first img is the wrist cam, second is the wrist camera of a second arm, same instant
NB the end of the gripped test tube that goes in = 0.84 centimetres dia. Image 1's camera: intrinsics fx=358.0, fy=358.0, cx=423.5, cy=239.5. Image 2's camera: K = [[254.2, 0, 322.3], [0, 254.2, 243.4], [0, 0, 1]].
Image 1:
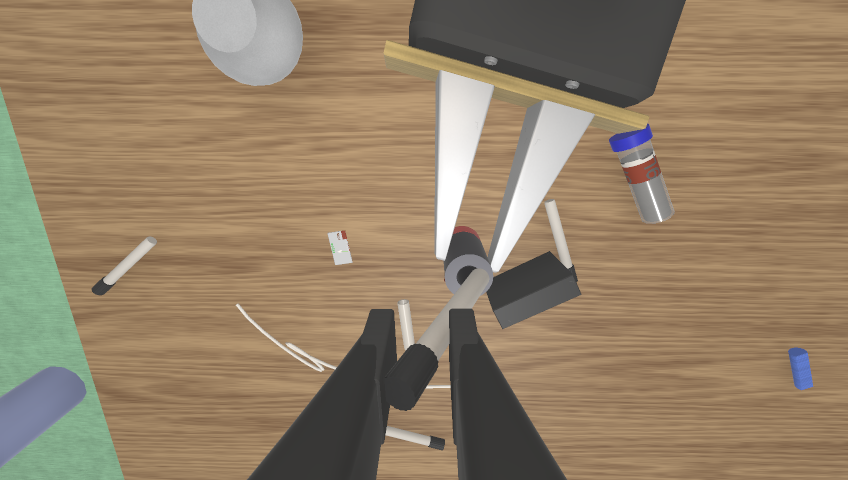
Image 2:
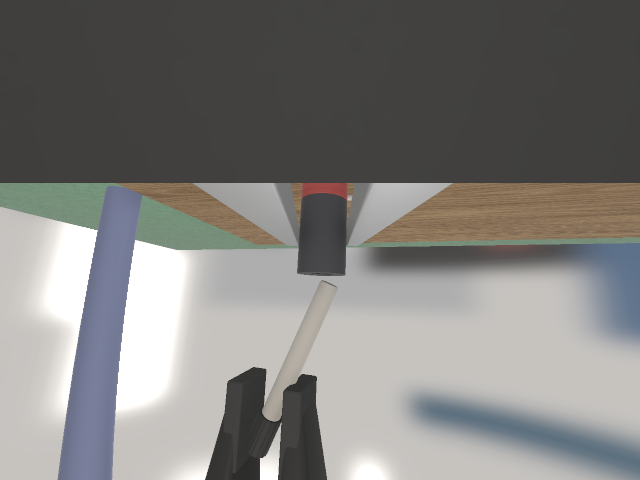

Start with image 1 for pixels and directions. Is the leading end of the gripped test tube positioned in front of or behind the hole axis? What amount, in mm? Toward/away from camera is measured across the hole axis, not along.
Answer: 0.8 mm in front

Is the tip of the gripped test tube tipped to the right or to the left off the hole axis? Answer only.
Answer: Right

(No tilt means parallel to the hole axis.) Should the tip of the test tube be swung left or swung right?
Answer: It should be swung left.
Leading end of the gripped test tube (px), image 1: (480, 276)
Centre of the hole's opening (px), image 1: (468, 277)
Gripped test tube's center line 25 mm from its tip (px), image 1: (461, 303)
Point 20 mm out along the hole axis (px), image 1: (473, 297)
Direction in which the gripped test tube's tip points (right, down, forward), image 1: [0.42, -0.32, 0.85]
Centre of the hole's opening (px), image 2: (321, 274)
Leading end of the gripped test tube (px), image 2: (329, 283)
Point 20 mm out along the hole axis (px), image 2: (319, 320)
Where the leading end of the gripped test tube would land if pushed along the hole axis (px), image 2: (330, 274)
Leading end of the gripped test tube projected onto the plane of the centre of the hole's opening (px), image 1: (479, 272)

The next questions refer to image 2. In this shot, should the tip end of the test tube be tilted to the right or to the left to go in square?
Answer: It should be tilted to the left.

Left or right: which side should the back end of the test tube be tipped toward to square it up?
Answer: Right

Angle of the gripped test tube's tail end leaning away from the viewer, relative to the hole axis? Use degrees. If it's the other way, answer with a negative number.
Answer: 8

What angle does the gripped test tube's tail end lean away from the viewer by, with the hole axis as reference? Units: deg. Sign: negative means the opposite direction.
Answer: 8
